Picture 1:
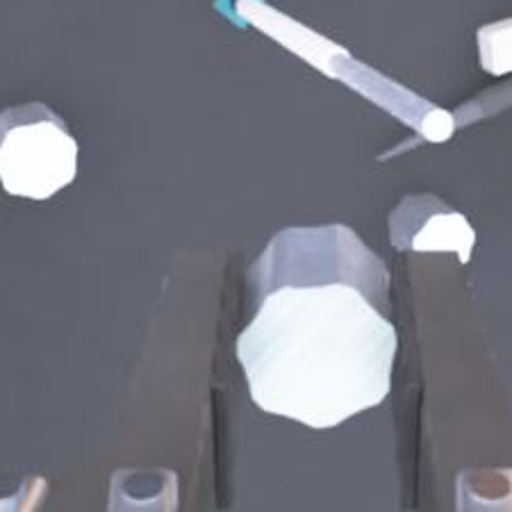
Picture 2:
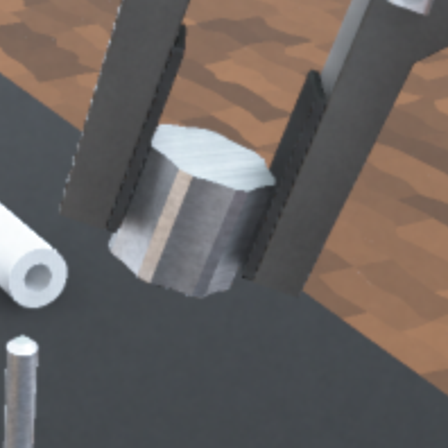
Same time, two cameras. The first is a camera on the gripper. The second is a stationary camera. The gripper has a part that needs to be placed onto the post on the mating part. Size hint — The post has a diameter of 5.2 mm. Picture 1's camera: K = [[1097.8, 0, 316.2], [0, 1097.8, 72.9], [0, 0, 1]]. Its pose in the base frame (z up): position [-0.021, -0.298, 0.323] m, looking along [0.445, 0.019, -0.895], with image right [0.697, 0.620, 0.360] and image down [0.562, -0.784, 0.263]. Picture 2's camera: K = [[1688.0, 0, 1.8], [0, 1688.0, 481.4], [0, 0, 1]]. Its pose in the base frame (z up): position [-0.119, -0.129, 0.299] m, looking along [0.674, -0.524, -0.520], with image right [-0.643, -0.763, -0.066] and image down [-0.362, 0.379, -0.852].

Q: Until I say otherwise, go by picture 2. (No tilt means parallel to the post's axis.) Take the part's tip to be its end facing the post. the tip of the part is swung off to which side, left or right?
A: left
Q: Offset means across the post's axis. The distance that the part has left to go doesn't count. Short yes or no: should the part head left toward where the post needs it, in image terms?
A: Yes
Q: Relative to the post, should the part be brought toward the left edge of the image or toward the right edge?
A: It should be brought toward the left edge.
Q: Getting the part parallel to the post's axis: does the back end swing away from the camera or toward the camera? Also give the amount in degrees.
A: 4° toward
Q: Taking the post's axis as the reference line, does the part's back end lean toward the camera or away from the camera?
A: away
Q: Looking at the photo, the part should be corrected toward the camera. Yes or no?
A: Yes
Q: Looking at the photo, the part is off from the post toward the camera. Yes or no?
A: No
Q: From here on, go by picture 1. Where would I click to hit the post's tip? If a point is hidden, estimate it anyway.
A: [441, 127]
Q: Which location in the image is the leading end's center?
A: [317, 287]
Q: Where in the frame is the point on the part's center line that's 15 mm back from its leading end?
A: [317, 334]
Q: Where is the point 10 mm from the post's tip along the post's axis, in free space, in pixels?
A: [464, 142]
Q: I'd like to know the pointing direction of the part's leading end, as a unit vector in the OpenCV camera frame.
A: [0.00, -0.27, 0.96]
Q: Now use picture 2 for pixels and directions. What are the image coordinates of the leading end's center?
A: [169, 262]
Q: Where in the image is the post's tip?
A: [22, 340]
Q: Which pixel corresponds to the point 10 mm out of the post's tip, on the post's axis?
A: [24, 289]
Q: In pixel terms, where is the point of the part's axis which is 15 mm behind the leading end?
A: [199, 187]
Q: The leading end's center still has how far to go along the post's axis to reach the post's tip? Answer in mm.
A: 4.3 mm
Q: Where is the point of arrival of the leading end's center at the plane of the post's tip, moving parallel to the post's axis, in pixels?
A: [167, 283]
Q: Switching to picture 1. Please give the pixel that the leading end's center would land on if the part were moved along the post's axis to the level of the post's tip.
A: [310, 277]
